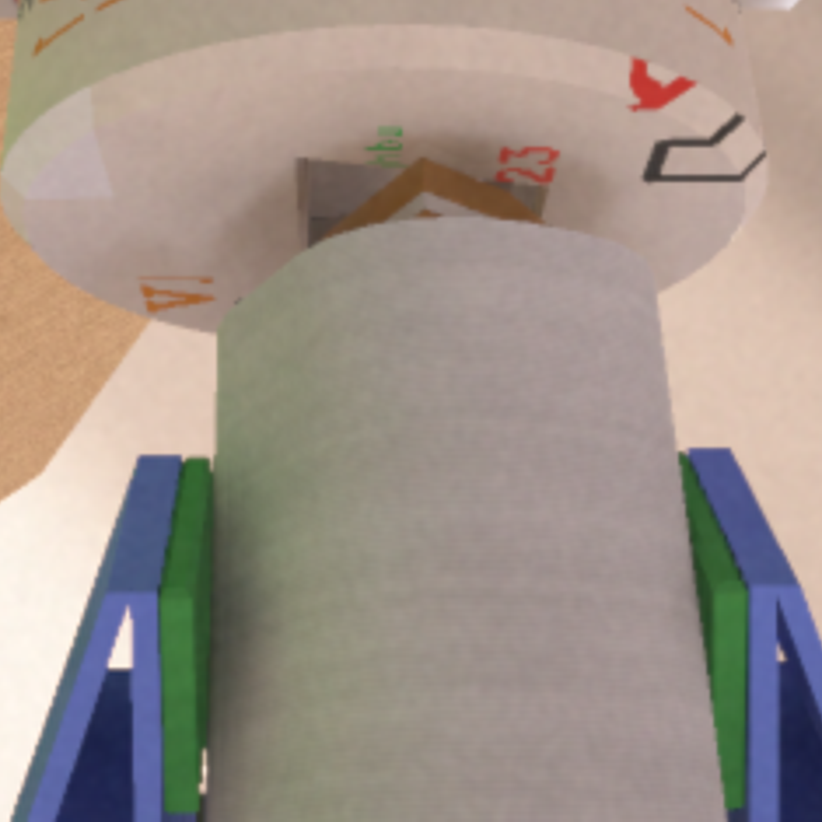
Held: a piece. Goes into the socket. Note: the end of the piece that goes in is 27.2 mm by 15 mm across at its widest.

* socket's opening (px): (417, 239)
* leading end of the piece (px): (422, 206)
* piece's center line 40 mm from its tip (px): (451, 792)
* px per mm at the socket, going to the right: 12.1
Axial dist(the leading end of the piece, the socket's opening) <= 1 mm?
yes
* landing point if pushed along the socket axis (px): (422, 204)
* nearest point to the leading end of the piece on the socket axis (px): (418, 241)
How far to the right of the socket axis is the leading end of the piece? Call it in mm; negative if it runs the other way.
1
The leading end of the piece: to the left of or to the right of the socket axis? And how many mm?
right, 1 mm
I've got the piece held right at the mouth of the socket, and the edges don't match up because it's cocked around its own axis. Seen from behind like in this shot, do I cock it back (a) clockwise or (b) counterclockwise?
b
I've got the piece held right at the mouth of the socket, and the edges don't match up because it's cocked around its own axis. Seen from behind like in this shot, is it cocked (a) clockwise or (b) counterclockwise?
a
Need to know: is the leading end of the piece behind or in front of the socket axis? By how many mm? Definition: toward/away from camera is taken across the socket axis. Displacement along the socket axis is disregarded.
in front, 7 mm
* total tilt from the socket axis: 0.0 degrees
